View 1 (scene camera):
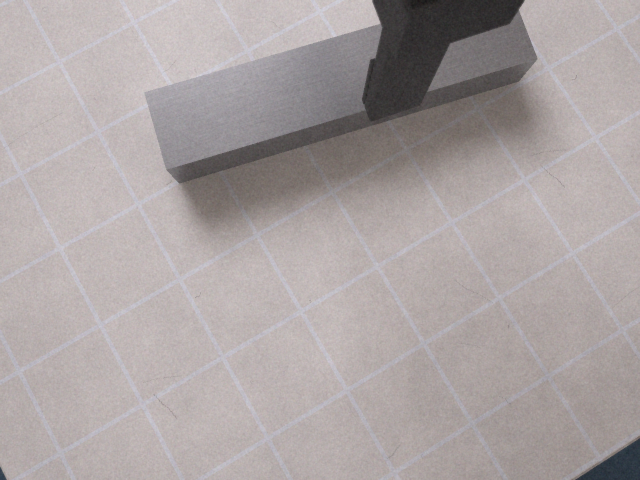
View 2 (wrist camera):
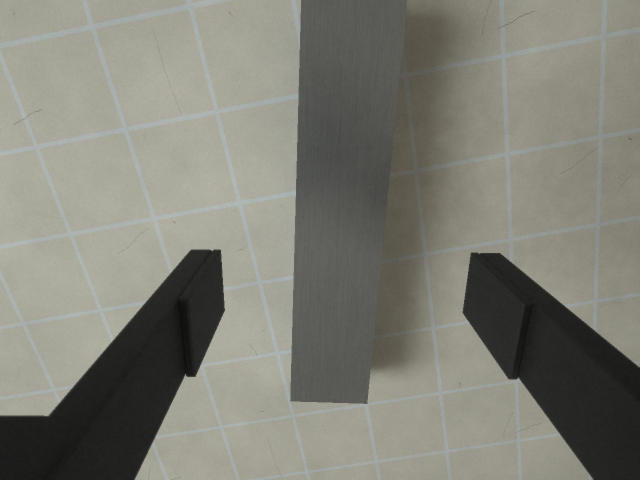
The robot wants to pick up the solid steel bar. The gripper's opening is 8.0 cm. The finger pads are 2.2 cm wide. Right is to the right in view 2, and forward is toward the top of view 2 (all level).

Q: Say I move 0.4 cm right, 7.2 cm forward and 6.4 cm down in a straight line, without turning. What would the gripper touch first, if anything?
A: Nothing
